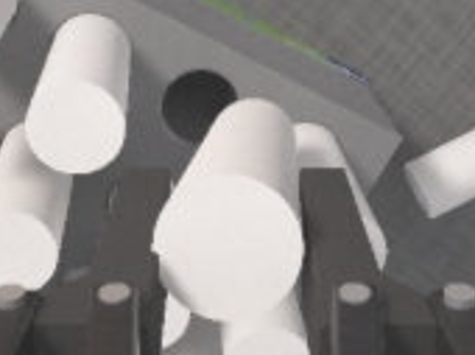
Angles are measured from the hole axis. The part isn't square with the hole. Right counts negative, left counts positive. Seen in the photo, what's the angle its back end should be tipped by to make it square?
-5°
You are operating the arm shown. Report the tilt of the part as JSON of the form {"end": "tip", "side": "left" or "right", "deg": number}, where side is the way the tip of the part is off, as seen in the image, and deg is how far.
{"end": "tip", "side": "right", "deg": 5}
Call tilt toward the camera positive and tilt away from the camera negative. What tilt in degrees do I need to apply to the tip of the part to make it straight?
+13°
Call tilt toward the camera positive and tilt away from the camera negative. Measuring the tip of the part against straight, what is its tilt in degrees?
-13°
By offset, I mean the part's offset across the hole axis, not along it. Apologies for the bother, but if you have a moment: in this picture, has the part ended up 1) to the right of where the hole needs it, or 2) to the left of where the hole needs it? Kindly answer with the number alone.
1
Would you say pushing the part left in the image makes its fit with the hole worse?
No
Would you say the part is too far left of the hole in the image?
No
